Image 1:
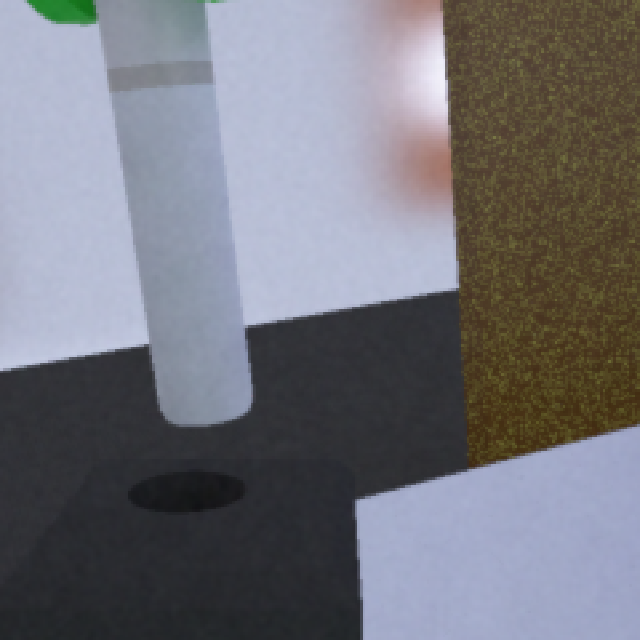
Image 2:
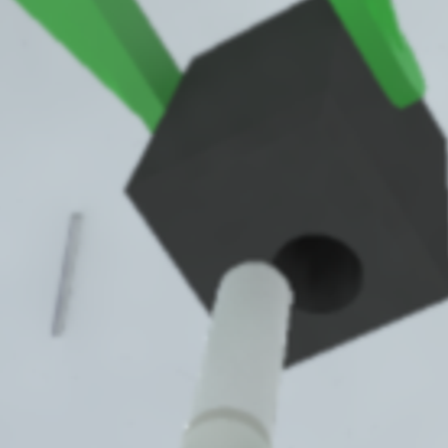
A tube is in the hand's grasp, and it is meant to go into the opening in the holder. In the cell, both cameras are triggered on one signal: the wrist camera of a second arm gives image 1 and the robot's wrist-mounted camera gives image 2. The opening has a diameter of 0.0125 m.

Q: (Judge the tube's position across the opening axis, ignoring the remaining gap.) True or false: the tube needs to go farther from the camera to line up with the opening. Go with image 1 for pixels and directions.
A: True
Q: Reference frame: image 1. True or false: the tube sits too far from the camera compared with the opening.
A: False
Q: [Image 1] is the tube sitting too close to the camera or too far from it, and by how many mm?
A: too close to the camera, 7.6 mm
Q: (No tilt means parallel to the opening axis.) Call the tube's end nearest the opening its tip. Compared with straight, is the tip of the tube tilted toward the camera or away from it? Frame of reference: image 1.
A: The tip is tilted 2° away from the camera.
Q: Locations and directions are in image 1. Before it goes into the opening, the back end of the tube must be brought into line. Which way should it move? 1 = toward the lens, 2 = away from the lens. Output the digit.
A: 2
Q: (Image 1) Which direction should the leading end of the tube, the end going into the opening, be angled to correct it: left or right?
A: left
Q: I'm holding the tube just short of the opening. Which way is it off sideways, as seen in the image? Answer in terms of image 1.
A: Right.
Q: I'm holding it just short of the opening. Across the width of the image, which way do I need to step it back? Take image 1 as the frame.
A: To the left.
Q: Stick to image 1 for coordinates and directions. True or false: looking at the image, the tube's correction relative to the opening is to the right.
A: False
